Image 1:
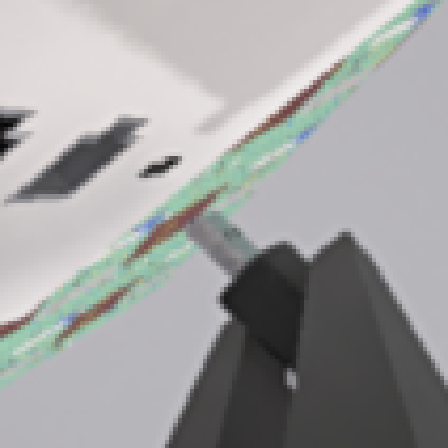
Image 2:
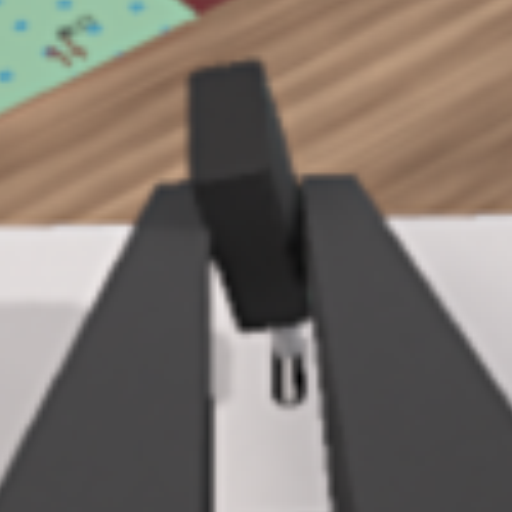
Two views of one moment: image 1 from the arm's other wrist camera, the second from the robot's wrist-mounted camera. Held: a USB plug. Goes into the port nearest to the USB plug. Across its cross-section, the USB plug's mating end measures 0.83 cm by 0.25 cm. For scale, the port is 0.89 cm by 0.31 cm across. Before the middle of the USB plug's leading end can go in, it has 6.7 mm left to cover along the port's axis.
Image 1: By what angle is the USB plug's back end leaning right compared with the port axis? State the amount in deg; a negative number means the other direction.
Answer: 10
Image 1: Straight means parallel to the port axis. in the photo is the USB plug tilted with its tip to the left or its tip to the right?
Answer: left
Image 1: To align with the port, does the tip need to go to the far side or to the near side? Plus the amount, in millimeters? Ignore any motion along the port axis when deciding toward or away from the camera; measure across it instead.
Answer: 0 mm
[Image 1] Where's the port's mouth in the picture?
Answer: (160, 166)
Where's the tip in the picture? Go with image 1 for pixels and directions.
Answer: (199, 220)
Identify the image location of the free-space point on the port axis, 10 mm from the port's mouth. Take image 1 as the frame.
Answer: (220, 246)
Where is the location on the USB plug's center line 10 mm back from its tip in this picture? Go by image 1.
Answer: (273, 289)
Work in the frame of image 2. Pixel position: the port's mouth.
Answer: (288, 367)
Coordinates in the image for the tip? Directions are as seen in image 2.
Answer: (287, 323)
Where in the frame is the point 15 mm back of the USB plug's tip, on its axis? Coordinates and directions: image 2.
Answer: (253, 206)
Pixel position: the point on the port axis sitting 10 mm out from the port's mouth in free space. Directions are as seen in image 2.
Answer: (287, 297)
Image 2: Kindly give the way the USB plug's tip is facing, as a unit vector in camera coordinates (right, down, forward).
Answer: [0.23, 0.71, 0.67]
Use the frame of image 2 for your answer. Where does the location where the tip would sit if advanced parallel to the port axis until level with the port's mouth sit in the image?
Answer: (288, 369)
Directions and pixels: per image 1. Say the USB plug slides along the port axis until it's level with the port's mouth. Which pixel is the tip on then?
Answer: (159, 166)
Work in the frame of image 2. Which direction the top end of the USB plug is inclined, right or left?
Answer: It is inclined to the left.
